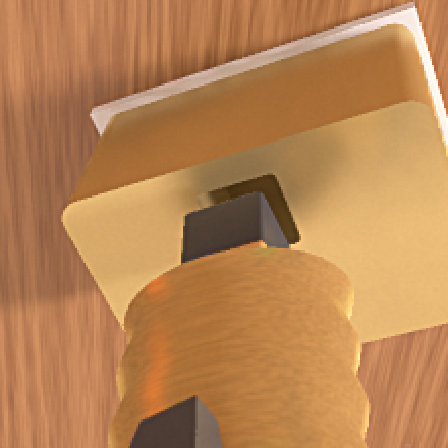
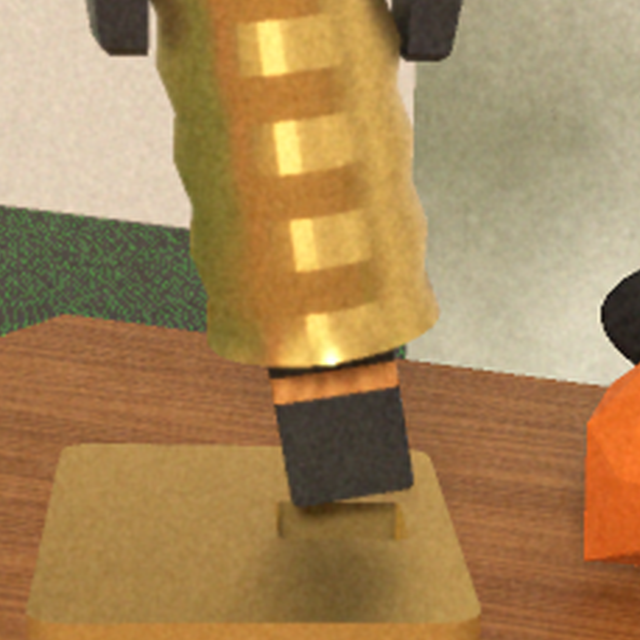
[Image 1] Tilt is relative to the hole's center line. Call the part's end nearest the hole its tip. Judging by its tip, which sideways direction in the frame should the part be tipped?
Right

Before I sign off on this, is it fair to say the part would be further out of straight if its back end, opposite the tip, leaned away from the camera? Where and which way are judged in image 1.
Yes

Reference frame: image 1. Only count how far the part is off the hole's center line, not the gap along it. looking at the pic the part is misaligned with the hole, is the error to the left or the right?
to the left

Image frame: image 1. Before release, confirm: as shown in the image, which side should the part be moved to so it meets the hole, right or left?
Right

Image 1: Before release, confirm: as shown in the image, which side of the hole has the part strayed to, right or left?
Left
